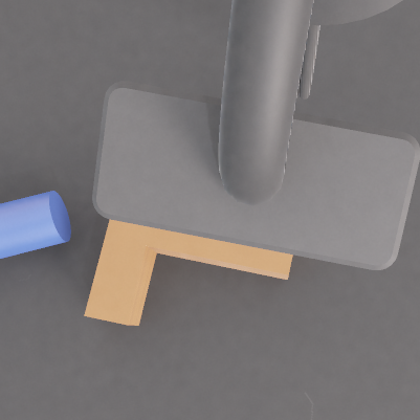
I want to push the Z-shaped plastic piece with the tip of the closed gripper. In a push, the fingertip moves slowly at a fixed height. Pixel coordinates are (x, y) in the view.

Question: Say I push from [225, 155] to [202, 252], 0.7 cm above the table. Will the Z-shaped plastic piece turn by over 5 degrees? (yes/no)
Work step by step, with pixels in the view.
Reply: In the view, it goes mostly down.
The center of mass is at [204, 239].
The push's line passes through the center of mass.
Pushing down, through the center of mass, slides it with almost no turn.
Answer: no
